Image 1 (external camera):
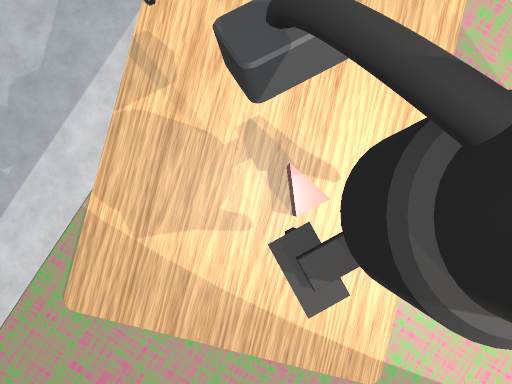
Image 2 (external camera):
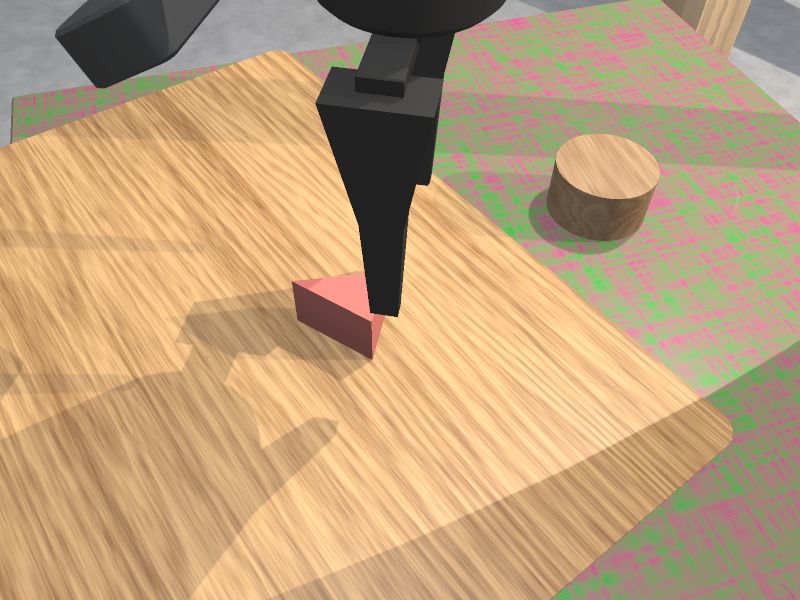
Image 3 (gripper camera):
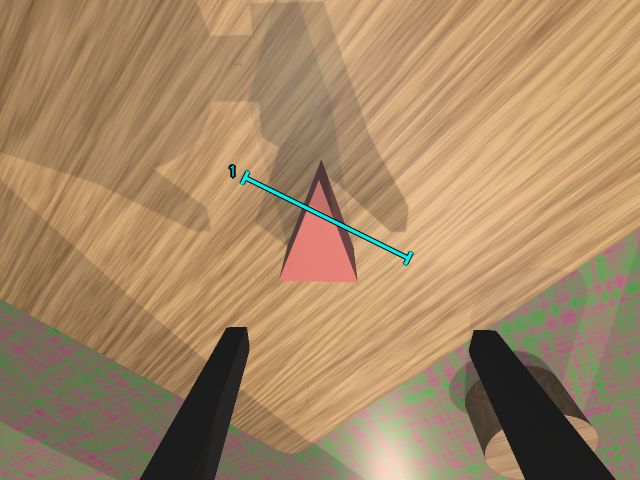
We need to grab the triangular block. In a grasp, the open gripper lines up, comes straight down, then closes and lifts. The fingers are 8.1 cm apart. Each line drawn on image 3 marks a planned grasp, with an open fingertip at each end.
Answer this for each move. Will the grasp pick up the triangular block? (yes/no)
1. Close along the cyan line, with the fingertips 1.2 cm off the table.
yes
